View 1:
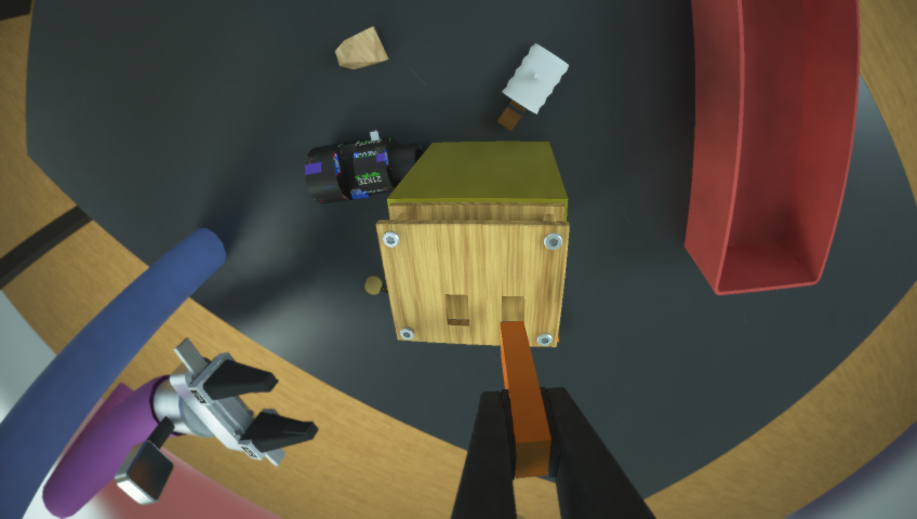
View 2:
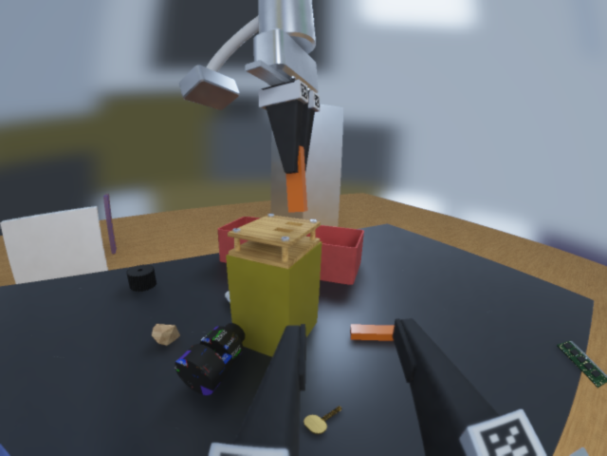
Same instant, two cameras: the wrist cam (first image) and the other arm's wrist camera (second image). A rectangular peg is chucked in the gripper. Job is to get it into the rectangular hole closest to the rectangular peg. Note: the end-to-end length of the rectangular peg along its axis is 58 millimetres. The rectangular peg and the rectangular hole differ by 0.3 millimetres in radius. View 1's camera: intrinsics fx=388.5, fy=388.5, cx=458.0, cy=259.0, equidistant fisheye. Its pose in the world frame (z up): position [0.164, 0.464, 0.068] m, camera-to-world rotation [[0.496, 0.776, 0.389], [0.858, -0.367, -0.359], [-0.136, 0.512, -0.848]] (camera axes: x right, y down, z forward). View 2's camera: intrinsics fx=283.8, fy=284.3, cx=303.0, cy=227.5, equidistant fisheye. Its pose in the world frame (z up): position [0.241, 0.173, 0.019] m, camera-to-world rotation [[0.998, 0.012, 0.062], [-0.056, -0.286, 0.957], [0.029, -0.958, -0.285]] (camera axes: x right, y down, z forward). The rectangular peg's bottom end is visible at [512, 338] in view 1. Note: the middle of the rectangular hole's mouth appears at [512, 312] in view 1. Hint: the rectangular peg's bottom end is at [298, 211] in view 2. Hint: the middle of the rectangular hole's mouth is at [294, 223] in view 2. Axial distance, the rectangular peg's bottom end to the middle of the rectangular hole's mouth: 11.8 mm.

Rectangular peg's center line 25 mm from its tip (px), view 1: [519, 381]
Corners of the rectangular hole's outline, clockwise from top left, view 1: [501, 295], [525, 296], [523, 327], [500, 327]
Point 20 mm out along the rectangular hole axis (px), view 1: [511, 347]
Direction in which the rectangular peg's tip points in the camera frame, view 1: [0.02, -0.37, 0.93]
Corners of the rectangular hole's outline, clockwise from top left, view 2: [284, 223], [288, 221], [304, 223], [300, 226]
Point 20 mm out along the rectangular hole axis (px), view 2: [294, 202]
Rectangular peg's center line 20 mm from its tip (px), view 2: [296, 189]
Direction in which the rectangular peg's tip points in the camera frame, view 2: [0.07, 0.99, 0.11]
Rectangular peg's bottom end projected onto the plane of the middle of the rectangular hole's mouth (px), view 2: [297, 224]
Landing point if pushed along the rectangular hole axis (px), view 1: [512, 318]
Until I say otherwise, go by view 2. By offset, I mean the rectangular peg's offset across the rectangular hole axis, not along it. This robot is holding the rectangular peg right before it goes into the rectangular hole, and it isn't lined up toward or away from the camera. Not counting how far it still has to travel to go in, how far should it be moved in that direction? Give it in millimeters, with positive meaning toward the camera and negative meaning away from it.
-1.2 mm
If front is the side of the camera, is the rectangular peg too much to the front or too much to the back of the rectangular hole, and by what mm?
Too much to the front, 1.2 mm.
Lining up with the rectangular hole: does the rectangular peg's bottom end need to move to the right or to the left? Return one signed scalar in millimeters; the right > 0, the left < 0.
-3.1
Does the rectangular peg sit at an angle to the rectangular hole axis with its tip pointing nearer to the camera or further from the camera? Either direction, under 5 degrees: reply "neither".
Nearer
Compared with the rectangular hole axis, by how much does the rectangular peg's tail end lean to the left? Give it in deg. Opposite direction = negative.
5
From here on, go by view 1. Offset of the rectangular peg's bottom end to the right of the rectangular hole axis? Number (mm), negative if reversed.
0.2
